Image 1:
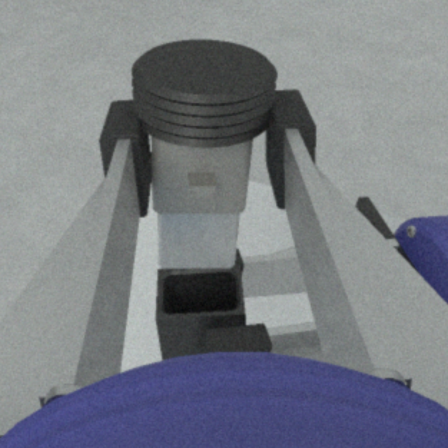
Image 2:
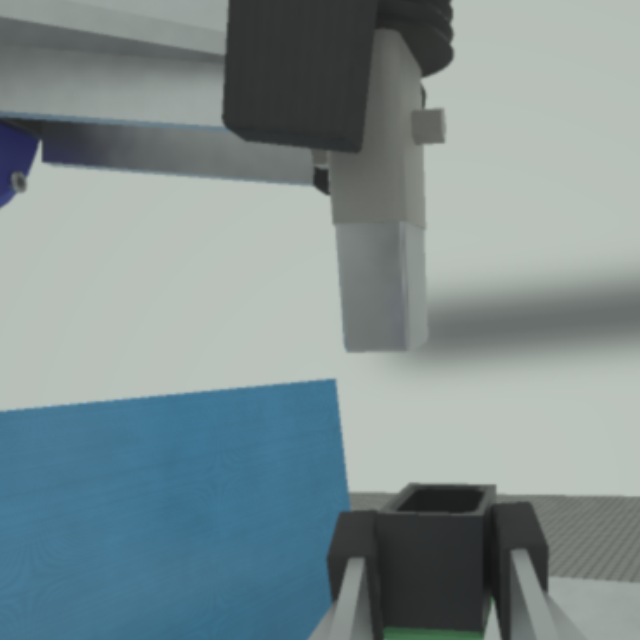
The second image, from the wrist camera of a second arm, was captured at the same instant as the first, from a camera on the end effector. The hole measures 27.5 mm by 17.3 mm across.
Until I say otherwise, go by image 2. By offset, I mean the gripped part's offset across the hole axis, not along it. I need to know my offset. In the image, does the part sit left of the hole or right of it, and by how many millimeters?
Left of it, 11.0 mm
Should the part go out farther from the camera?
No
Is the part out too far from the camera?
Yes
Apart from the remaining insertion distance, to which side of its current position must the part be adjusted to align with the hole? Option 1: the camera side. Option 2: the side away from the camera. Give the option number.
1
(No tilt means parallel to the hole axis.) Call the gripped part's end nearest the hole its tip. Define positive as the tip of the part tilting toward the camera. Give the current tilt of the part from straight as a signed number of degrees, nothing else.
-5
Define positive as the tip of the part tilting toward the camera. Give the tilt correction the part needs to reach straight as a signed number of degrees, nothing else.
5
